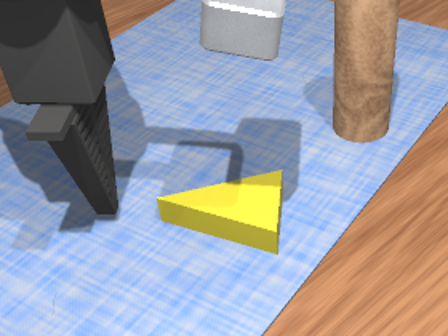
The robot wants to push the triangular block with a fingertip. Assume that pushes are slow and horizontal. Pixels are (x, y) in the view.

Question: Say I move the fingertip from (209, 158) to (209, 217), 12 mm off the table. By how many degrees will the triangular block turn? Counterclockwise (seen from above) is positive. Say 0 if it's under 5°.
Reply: 38
